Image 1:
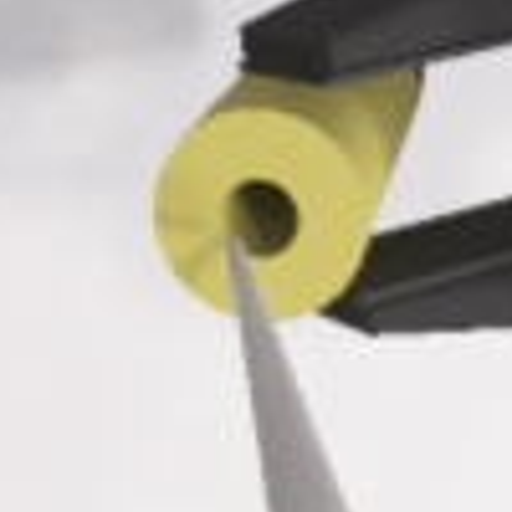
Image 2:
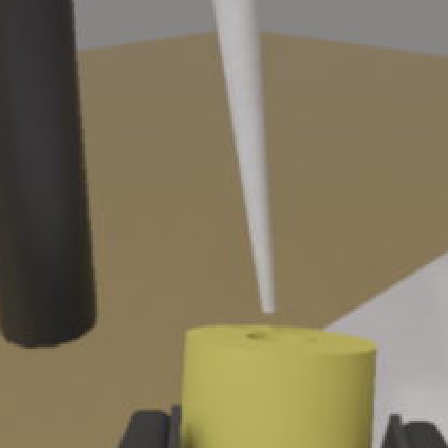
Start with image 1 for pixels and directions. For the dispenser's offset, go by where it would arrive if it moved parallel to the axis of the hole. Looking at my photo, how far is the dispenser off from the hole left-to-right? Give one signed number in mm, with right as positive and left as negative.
-1.9 mm
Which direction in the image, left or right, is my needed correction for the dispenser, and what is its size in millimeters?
Right, 1.9 mm
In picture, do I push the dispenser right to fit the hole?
Yes
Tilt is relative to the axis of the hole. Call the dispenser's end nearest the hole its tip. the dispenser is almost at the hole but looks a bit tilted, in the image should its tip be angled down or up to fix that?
its tip should be angled down.
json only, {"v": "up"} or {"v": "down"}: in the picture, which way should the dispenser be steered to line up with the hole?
{"v": "up"}
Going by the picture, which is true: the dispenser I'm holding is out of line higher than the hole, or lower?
lower
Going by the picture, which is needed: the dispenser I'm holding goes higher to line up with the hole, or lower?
higher
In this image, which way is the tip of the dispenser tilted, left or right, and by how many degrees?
Left, 15.5 degrees
